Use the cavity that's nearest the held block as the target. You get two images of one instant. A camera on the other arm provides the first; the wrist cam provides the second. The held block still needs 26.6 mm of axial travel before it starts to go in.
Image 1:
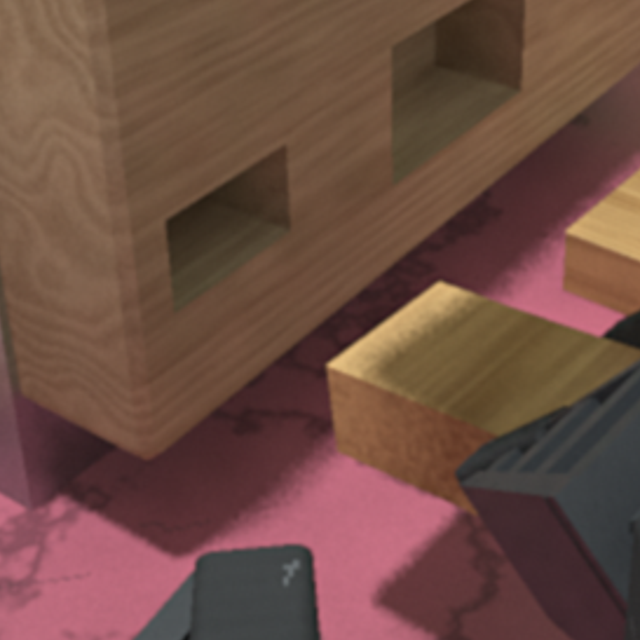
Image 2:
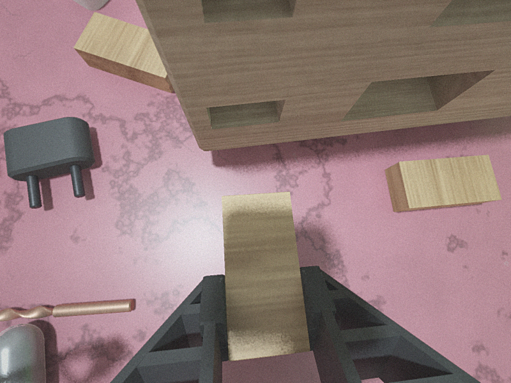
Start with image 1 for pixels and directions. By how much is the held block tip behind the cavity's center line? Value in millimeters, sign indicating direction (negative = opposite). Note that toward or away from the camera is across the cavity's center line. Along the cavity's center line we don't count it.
8
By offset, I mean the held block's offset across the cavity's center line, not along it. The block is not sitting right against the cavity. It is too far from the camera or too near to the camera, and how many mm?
Too far from the camera, by 8 mm.
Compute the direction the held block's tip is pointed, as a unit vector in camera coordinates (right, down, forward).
[-0.80, -0.19, 0.57]
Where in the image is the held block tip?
(388, 363)
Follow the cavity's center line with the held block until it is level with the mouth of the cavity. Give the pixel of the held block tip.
(236, 298)
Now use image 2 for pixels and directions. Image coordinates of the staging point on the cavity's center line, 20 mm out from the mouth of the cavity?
(254, 172)
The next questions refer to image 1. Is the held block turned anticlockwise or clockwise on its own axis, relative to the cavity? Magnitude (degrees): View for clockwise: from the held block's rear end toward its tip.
1 deg clockwise
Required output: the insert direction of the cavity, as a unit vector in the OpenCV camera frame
[-0.84, -0.26, 0.47]
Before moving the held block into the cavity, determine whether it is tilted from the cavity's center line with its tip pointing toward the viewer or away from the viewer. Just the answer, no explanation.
Away
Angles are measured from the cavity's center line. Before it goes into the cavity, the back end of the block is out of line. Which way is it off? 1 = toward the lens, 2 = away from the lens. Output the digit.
1
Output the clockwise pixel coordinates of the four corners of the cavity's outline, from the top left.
(164, 220), (286, 143), (290, 231), (174, 314)
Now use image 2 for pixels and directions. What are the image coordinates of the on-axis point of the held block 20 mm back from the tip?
(259, 255)
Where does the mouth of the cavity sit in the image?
(246, 115)
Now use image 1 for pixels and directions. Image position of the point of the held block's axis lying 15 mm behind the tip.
(479, 399)
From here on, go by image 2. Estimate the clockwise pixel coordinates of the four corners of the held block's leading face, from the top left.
(221, 195), (289, 191), (283, 201), (224, 205)
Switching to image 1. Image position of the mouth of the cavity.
(232, 226)
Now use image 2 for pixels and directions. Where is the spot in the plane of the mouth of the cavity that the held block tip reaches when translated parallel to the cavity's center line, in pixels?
(244, 131)
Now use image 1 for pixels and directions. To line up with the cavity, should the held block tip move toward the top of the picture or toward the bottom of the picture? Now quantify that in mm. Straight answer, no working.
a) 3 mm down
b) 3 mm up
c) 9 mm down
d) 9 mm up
d
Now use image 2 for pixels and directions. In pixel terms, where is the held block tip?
(255, 198)
